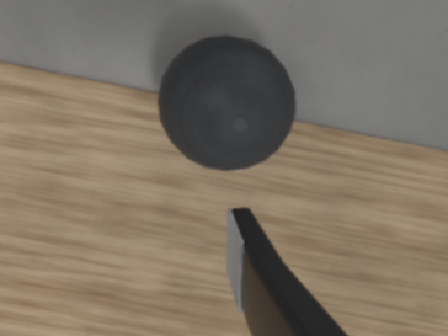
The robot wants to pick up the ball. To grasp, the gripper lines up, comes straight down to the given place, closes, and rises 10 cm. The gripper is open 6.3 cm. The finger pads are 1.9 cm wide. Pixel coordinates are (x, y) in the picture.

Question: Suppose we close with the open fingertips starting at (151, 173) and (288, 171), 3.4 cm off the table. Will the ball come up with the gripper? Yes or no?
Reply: No
